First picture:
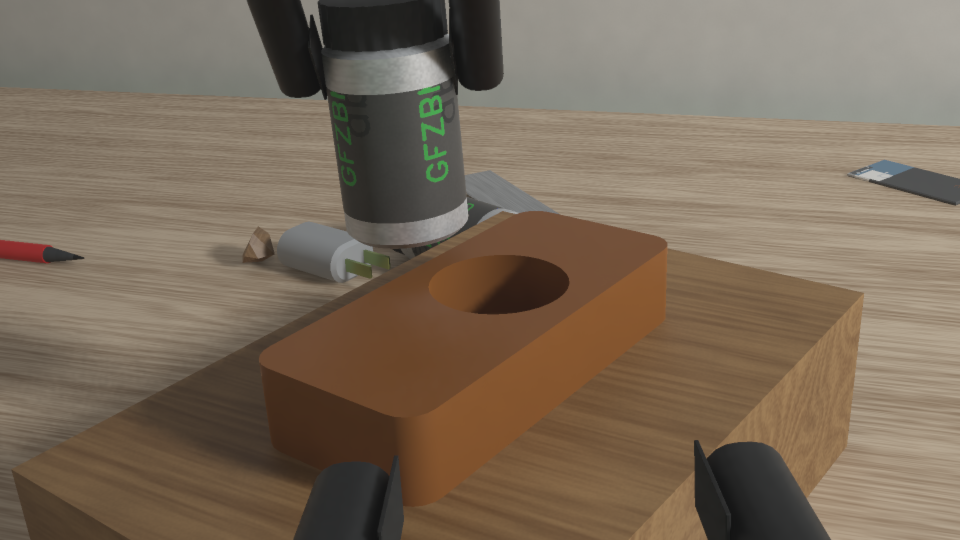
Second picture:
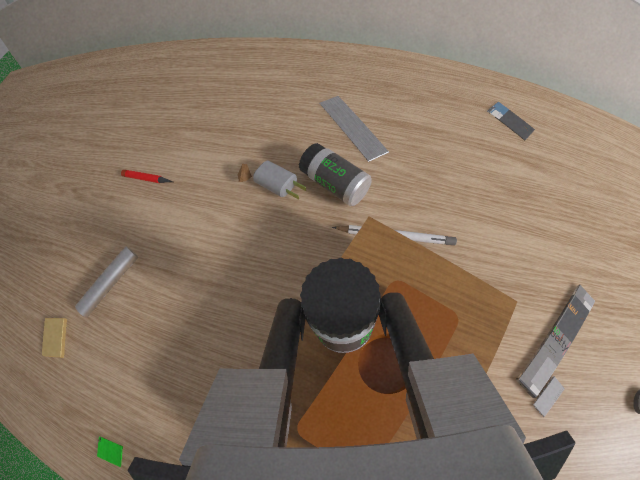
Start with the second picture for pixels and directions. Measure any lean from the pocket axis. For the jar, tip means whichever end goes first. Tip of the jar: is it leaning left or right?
Right.
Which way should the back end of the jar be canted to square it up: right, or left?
It should be canted right.
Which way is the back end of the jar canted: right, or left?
It's canted left.
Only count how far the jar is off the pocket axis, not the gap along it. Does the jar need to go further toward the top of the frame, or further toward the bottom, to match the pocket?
Further toward the bottom
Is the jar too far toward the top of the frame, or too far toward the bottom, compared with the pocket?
Too far toward the top
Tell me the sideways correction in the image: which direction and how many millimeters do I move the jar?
Right, 29.1 mm
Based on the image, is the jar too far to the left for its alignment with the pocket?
Yes
